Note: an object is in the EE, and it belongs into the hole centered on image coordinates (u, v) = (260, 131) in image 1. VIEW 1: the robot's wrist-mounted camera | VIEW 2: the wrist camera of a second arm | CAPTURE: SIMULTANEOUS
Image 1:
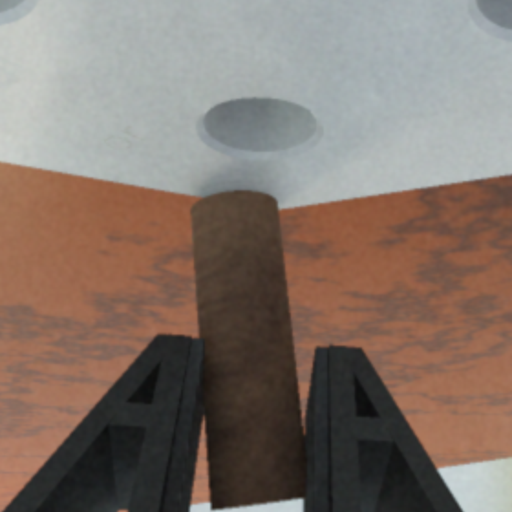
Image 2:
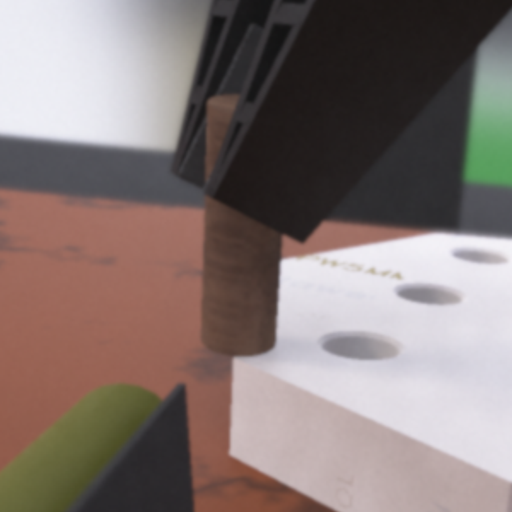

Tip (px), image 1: (234, 207)
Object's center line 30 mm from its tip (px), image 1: (254, 430)
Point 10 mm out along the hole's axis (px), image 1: (258, 210)
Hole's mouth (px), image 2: (361, 344)
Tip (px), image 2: (238, 340)
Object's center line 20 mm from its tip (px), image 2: (244, 224)
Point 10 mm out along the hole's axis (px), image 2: (365, 288)
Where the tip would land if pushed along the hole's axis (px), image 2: (238, 345)
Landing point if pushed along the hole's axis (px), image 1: (234, 202)
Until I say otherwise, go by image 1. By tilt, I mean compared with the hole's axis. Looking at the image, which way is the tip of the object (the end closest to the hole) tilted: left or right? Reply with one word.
left
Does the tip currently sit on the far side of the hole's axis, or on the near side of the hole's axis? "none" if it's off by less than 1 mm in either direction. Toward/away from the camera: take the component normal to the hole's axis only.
Far side
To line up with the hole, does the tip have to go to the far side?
No
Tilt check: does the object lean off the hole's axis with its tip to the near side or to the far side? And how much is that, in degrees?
Near side, 1.5°
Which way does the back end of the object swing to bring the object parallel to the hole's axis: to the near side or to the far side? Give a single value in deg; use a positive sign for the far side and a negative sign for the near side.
-1.5
